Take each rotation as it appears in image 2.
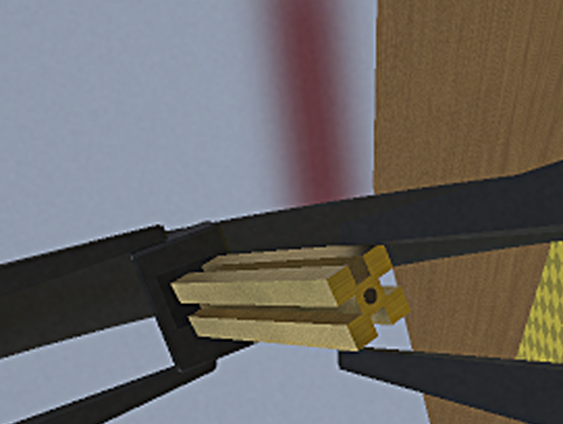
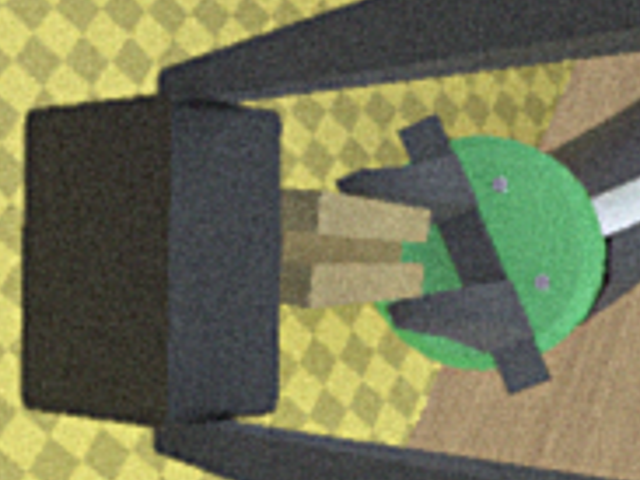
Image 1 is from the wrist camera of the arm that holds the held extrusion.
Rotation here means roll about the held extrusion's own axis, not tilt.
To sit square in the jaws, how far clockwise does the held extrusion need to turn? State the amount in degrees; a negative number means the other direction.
-29.4
